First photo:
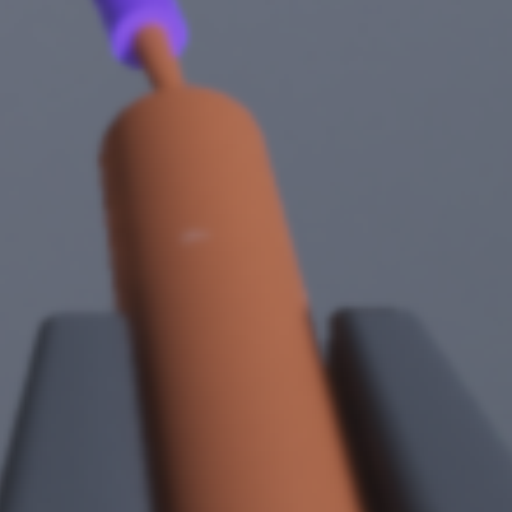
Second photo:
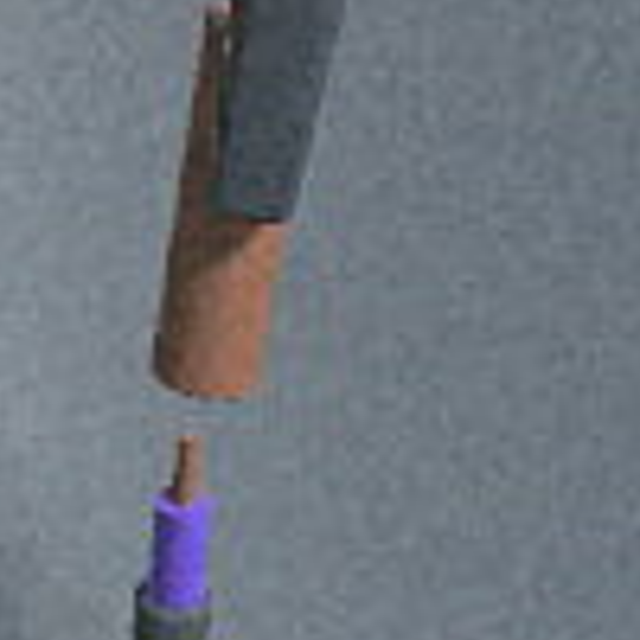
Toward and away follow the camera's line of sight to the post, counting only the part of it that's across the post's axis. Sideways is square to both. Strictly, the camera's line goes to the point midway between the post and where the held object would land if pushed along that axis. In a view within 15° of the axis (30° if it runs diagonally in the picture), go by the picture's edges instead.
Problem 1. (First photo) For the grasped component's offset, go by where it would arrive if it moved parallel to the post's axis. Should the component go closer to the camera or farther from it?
Farther

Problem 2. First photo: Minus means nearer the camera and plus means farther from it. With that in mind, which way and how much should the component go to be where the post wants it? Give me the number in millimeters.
+1.3 mm

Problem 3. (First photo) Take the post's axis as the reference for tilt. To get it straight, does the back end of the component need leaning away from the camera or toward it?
Away from the camera

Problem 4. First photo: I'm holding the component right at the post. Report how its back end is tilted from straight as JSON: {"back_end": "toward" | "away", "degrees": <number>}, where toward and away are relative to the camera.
{"back_end": "toward", "degrees": 6}

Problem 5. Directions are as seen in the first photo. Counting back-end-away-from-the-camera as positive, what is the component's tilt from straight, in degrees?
-6 degrees

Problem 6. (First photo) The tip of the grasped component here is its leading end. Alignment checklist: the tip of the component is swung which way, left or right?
right

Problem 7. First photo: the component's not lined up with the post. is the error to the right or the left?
to the left
